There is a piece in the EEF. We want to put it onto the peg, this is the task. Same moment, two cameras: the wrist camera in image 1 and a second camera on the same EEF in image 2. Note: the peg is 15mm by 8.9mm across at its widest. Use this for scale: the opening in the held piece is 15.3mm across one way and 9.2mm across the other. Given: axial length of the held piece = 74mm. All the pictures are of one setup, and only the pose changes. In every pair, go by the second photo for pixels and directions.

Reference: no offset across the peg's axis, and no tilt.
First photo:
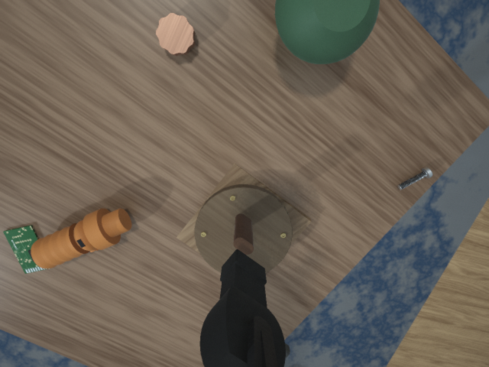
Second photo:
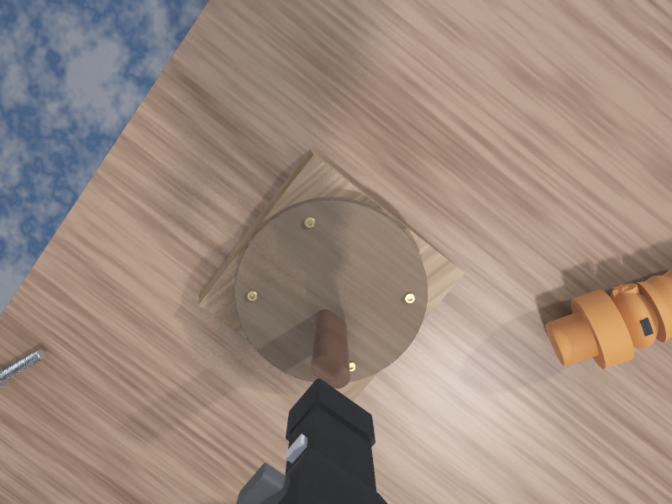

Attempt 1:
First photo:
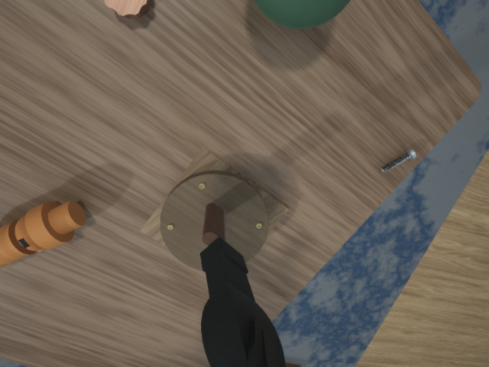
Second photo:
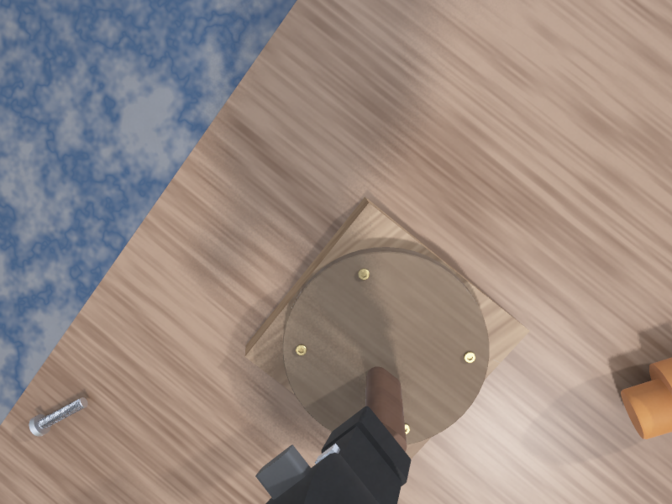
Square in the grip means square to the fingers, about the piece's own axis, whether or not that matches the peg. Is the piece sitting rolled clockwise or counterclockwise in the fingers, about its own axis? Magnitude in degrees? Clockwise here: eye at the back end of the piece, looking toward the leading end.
Clockwise, 10.6°

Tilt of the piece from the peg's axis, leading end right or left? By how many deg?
Right, 8.3°

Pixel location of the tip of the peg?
(385, 440)

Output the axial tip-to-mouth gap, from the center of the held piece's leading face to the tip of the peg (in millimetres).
9.9 mm

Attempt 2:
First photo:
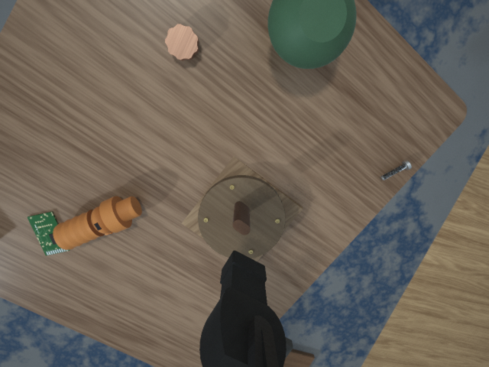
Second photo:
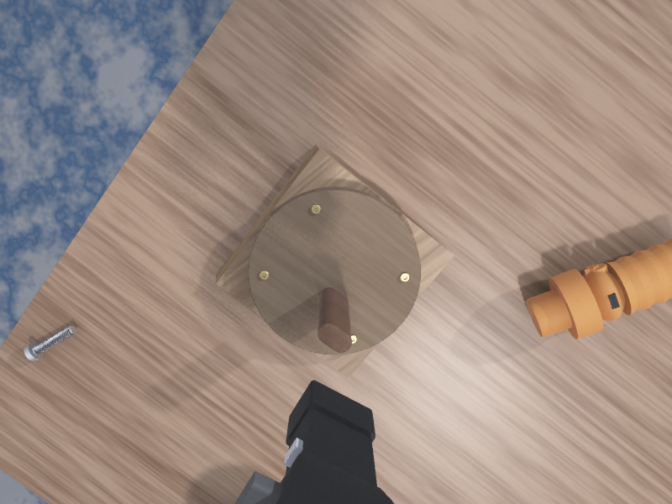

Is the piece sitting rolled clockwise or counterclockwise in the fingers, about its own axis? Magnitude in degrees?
Counterclockwise, 8.0°

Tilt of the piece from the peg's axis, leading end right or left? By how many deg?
0.0°

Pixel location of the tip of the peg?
(334, 338)

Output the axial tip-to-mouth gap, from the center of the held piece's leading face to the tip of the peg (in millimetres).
58.3 mm
